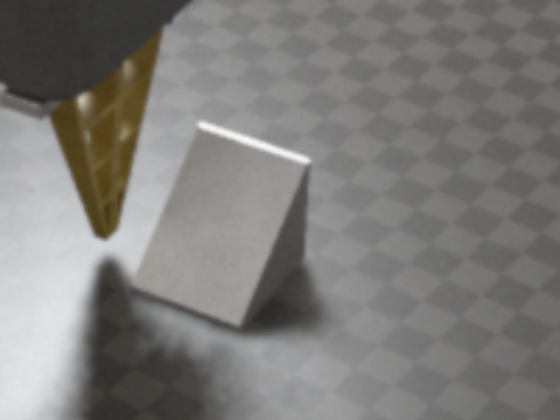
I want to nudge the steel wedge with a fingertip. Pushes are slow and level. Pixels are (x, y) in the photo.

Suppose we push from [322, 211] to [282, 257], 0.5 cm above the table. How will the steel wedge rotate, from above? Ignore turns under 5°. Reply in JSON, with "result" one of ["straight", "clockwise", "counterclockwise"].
{"result": "clockwise"}
